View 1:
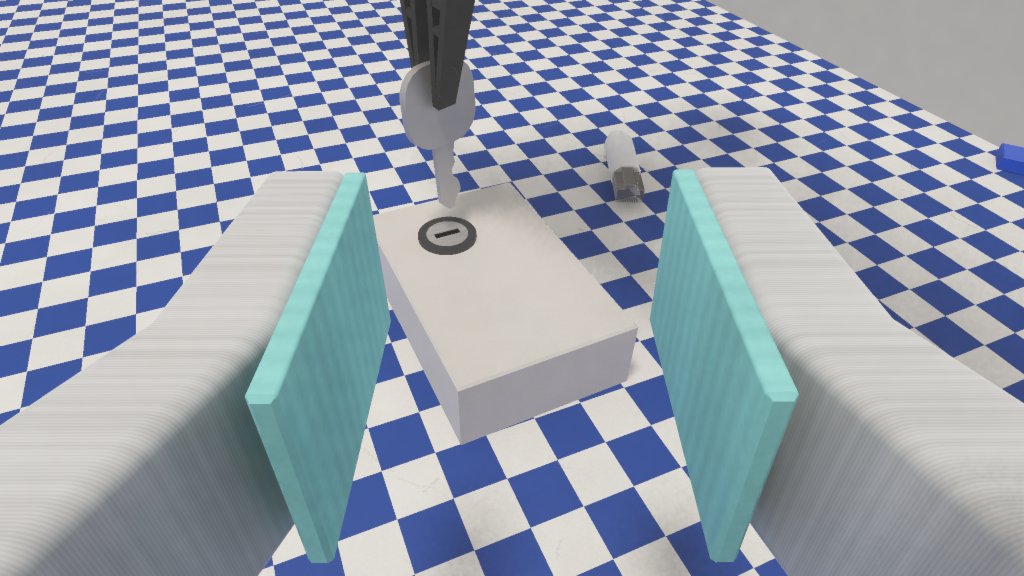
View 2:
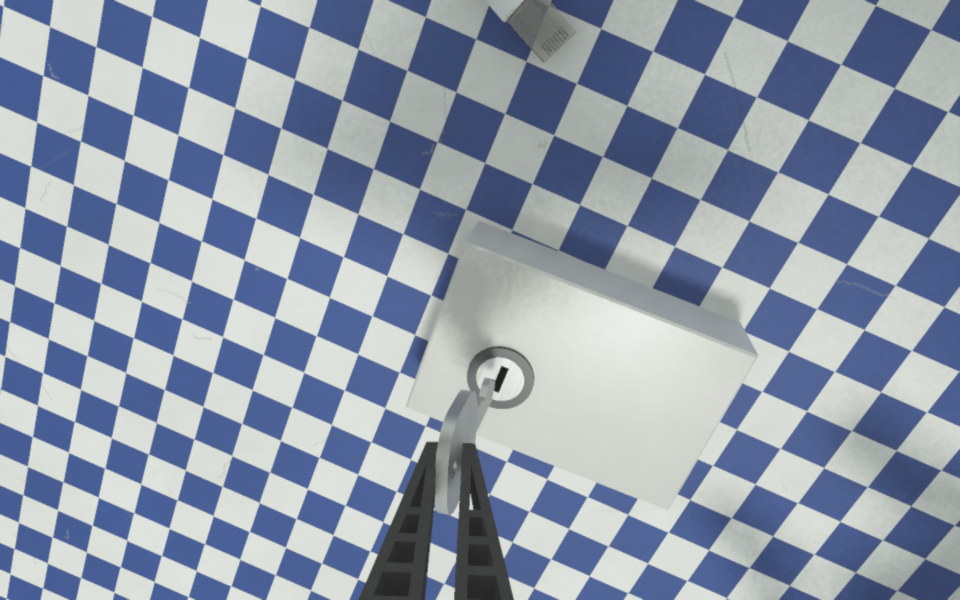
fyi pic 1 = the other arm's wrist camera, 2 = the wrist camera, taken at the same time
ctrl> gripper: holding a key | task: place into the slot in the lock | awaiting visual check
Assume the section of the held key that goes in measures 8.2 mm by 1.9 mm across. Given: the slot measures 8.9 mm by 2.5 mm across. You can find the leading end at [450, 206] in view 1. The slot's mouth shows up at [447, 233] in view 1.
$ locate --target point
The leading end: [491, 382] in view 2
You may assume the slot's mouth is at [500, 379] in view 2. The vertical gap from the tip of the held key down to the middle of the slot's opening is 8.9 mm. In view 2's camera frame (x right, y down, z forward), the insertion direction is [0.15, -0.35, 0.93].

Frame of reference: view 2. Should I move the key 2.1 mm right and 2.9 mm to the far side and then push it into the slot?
No. Tilt the key's back end 5.3° right, pivoting on its leading end. Twist it 16.9° clockwise, as seen from its back end. Then make that move, and guide it straight in.

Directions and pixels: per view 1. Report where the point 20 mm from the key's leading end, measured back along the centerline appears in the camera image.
[444, 151]

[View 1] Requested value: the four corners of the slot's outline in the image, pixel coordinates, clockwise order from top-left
[433, 234], [457, 228], [460, 232], [436, 238]

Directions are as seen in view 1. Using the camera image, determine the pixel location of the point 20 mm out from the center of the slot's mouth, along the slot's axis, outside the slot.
[444, 183]

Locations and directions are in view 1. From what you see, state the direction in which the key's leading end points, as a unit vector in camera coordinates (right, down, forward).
[0.04, 0.79, 0.61]

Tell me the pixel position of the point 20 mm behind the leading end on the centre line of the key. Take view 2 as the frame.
[474, 417]

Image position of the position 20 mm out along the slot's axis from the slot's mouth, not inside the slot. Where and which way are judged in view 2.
[491, 413]

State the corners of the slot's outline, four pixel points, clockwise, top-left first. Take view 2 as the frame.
[501, 365], [509, 368], [498, 393], [491, 390]

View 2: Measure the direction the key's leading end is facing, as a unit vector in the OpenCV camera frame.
[0.24, -0.33, 0.91]

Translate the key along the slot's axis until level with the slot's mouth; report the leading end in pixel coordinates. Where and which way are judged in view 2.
[495, 368]

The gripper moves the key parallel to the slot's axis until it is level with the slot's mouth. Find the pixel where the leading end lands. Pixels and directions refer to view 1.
[451, 227]

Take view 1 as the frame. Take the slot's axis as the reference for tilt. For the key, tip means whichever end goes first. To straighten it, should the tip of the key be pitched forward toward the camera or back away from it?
The tip should be pitched back away from the camera.

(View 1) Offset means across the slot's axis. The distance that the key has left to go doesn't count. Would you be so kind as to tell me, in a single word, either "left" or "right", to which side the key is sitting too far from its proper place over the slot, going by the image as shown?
right
